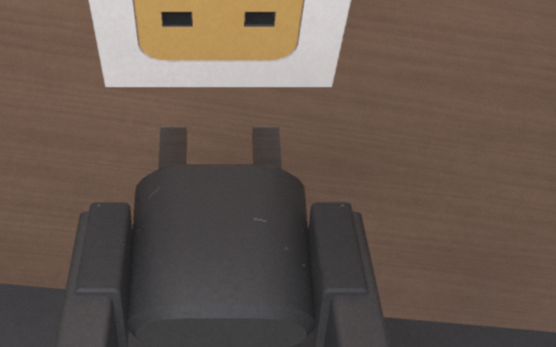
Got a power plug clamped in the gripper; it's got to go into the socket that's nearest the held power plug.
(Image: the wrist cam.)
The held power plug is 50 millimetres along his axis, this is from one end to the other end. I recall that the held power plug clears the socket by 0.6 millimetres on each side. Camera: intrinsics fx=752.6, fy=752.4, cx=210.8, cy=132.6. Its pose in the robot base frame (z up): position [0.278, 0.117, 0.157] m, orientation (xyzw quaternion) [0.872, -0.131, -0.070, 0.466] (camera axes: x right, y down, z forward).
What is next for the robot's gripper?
It's lined up and straight, so guide it straight in.
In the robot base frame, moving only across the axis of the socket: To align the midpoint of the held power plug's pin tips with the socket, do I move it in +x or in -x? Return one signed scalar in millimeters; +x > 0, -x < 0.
0.0
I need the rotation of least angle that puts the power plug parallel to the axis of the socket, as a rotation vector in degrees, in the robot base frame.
[0, 0, 0]
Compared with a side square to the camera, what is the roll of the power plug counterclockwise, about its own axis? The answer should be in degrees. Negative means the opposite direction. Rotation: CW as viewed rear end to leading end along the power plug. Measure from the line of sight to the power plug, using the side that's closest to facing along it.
-1
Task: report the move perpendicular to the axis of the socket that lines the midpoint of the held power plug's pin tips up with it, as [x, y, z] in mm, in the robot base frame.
[0.0, 0.2, 0.0]
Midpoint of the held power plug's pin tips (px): (219, 129)
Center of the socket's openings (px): (218, 19)
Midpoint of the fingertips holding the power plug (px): (220, 235)
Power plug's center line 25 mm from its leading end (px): (220, 223)
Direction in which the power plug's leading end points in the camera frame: [0.00, -0.83, 0.56]
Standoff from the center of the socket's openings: 35.3 mm
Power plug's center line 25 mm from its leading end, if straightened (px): (220, 223)
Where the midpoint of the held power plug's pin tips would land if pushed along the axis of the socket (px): (218, 19)
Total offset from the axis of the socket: 0.2 mm
